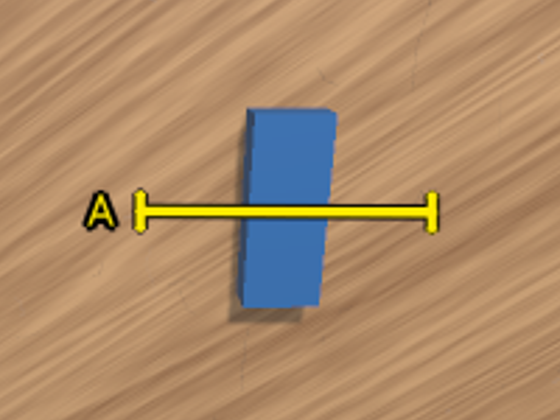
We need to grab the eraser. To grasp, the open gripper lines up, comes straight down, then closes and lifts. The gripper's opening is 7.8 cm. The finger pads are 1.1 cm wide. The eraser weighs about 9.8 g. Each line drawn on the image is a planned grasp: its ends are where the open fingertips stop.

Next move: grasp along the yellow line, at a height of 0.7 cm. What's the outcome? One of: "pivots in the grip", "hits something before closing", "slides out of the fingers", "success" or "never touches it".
success
